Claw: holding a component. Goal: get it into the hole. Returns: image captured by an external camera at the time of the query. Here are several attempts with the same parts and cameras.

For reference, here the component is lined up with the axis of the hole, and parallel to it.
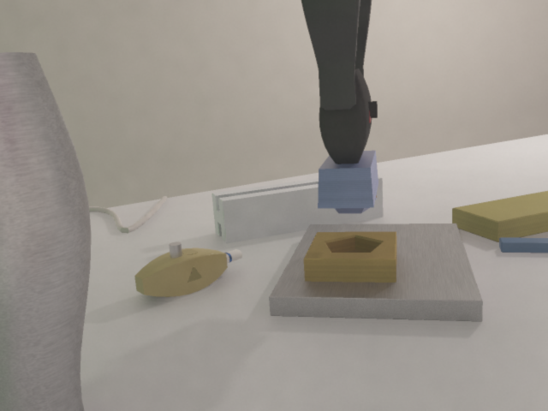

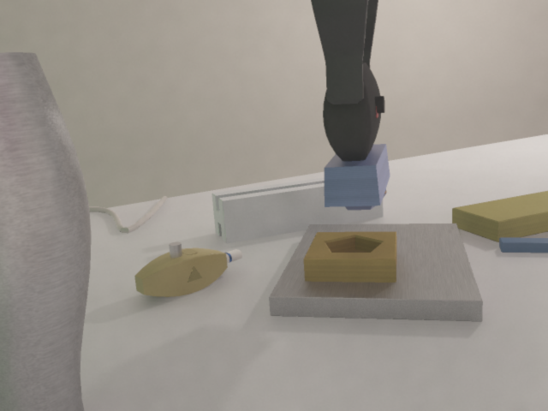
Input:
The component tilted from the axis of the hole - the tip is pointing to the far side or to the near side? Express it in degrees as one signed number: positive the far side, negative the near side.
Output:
2

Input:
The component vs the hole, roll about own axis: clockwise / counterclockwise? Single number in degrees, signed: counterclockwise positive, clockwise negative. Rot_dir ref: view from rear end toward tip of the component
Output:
-3

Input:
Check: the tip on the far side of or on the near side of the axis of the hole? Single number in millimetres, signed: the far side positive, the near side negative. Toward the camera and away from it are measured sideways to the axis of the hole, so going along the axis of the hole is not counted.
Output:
-0.5

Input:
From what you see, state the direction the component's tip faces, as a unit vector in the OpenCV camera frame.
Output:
[0.11, 0.96, 0.26]

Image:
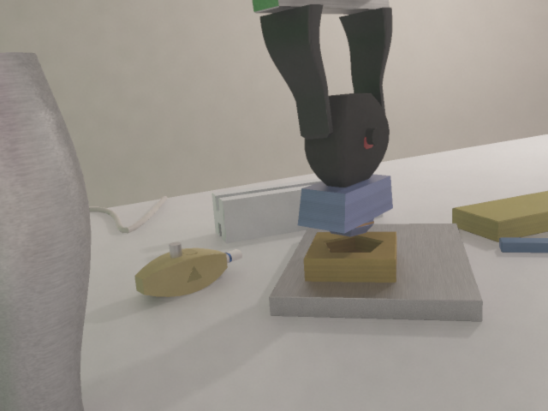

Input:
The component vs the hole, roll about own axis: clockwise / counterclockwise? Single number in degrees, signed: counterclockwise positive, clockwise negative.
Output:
-22

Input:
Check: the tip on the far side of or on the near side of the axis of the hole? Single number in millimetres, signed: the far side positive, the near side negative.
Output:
1.5

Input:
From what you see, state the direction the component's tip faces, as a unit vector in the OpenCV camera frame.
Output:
[0.01, 0.97, 0.23]

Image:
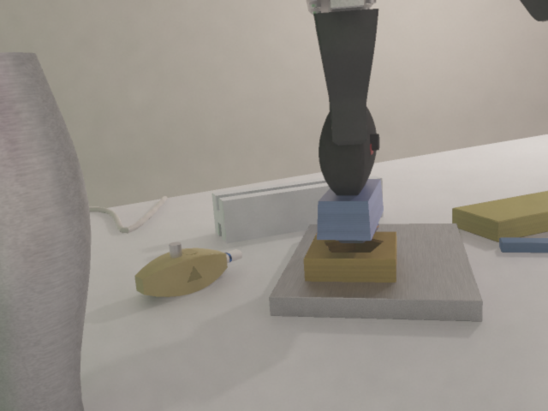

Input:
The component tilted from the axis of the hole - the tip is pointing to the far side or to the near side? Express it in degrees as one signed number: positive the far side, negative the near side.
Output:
0

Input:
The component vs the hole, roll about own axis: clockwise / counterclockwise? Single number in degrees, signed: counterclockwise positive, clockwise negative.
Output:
-4

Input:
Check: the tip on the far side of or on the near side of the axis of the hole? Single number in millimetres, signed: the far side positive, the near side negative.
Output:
2.0

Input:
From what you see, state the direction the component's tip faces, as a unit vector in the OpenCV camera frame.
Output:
[0.07, 0.97, 0.23]

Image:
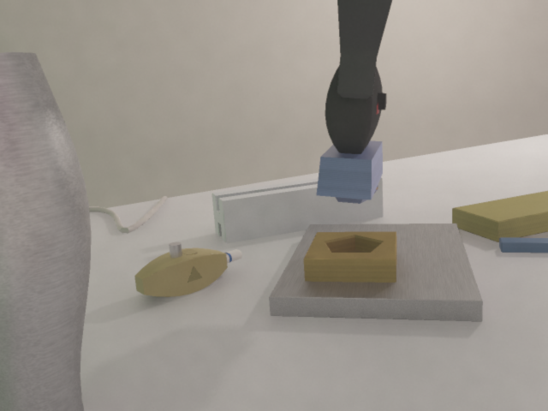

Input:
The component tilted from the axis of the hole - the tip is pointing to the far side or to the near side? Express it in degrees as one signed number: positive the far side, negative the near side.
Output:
2

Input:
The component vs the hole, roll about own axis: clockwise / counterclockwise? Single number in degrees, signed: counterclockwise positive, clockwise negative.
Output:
-3

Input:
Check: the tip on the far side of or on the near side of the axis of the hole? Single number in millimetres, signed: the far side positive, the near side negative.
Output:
3.6

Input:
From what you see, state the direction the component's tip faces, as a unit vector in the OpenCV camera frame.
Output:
[-0.01, 0.96, 0.27]
